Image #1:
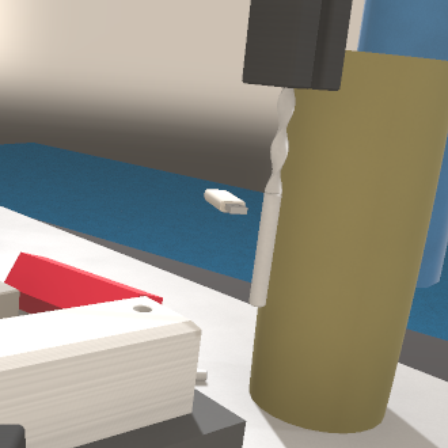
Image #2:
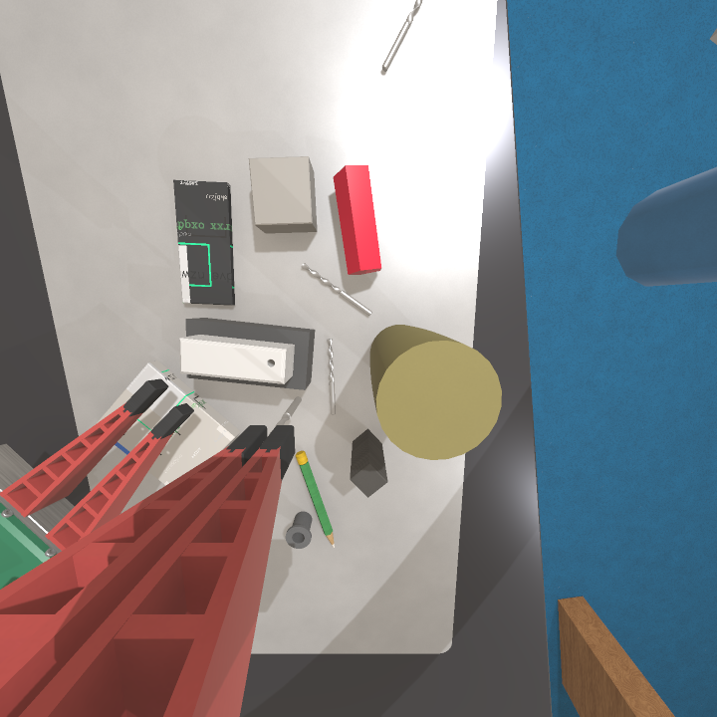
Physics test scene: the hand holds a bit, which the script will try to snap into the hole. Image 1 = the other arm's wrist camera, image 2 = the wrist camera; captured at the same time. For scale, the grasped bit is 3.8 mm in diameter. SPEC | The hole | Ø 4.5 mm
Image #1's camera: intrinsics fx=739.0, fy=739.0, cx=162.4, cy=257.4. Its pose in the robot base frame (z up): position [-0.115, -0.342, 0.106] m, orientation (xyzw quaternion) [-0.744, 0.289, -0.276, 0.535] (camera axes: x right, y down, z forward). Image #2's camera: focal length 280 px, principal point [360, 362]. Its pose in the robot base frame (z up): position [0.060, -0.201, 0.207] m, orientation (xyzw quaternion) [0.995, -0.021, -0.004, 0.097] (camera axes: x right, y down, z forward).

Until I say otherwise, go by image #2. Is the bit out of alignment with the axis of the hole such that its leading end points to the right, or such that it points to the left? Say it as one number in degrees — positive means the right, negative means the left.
0
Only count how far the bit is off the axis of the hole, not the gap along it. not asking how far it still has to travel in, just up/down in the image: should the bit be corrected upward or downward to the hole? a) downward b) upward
b
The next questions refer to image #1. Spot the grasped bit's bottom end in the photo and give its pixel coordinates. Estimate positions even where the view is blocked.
[256, 304]
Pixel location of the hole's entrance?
[142, 308]
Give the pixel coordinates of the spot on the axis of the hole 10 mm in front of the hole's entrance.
[146, 268]
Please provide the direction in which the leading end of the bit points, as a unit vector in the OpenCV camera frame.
[-0.10, 0.96, 0.28]
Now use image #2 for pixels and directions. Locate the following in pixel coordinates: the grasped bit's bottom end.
[298, 399]
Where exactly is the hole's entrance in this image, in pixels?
[270, 363]
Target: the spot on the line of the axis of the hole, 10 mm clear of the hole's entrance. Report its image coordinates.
[265, 366]
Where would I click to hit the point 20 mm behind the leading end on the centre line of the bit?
[289, 412]
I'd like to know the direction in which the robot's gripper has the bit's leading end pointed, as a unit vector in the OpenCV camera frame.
[0.00, -0.19, 0.98]
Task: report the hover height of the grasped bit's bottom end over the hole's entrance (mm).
4.8 mm
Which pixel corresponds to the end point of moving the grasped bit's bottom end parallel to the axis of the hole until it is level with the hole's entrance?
[300, 396]
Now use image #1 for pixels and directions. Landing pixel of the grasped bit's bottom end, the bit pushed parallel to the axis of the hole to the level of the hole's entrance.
[254, 324]
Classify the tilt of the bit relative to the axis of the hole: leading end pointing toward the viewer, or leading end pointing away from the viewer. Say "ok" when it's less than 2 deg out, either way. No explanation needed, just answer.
ok
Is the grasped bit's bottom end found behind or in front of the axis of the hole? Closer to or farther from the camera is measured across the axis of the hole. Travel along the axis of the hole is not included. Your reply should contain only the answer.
in front
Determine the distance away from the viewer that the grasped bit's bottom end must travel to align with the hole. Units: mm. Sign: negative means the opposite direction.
+1.0
